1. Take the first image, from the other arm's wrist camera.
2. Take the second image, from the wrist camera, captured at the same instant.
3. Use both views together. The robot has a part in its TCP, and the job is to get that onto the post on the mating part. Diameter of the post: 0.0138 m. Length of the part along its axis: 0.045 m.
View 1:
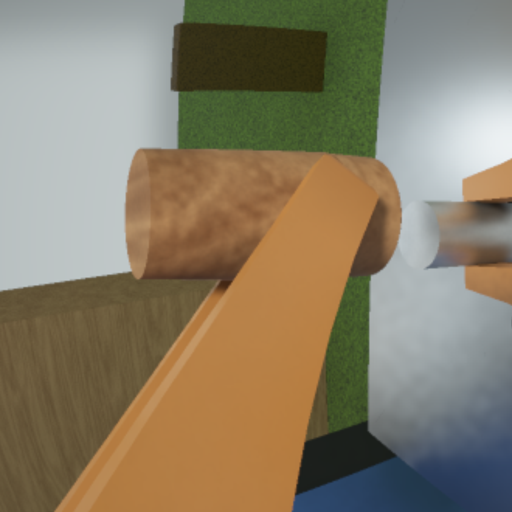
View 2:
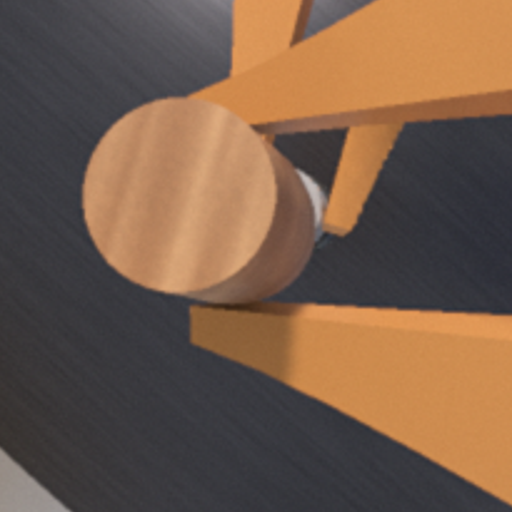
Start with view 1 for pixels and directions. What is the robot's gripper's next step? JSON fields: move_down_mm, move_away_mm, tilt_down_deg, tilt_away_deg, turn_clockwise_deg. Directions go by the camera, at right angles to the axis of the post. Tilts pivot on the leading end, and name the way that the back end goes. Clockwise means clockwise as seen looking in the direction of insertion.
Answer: {"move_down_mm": 3.8, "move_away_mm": -4.3, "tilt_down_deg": 1, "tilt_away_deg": 3, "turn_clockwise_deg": 0}
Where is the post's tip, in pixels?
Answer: (417, 234)
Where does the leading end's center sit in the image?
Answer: (365, 216)
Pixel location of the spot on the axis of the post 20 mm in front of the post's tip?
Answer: (329, 237)
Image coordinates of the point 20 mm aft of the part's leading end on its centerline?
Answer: (273, 215)
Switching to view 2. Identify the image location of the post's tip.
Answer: (278, 208)
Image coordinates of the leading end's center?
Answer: (239, 226)
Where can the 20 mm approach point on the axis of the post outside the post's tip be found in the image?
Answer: (263, 203)
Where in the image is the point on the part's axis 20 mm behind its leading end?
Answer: (217, 214)
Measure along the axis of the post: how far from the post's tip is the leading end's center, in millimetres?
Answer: 10 mm
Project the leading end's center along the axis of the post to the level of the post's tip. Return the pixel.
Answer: (248, 226)
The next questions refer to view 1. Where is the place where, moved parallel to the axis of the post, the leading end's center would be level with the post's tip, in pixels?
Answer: (404, 216)
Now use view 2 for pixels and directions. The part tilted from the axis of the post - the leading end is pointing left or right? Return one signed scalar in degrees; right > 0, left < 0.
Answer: 0
